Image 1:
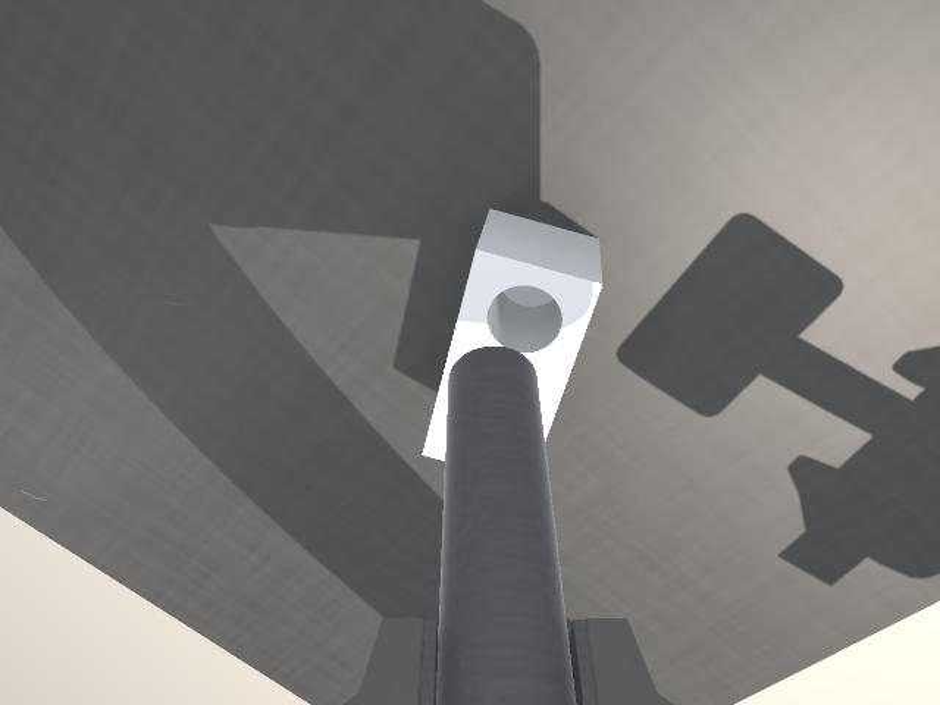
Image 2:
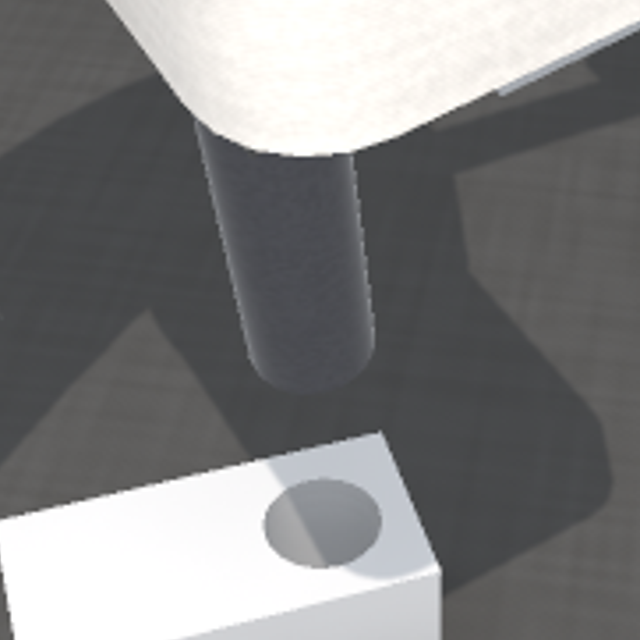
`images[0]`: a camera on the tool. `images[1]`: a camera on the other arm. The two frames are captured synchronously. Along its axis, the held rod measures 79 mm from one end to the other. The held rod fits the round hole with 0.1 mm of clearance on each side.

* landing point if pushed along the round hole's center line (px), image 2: [321, 497]
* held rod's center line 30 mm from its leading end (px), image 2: [289, 216]
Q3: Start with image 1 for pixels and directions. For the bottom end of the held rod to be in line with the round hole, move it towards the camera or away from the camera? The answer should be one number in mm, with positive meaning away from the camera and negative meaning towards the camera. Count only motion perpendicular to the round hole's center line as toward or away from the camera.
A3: 1.9
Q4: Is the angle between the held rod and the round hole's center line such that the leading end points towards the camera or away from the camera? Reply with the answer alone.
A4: towards
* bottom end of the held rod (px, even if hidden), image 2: [313, 350]
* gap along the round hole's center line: 32.8 mm
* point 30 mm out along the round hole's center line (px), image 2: [314, 388]
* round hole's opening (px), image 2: [322, 522]
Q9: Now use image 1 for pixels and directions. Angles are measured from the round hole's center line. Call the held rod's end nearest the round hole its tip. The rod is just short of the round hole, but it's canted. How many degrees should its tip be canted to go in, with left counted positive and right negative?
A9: -8°
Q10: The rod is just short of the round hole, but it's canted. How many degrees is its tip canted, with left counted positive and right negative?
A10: +8°
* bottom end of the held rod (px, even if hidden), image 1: [492, 375]
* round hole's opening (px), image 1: [524, 320]
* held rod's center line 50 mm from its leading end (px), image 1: [500, 575]
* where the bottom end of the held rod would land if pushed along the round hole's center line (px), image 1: [505, 310]
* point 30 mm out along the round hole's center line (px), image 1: [515, 380]
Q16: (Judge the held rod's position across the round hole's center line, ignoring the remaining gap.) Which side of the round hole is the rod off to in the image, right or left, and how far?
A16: Left, 5.0 mm
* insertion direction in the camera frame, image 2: [-0.02, 0.71, 0.70]
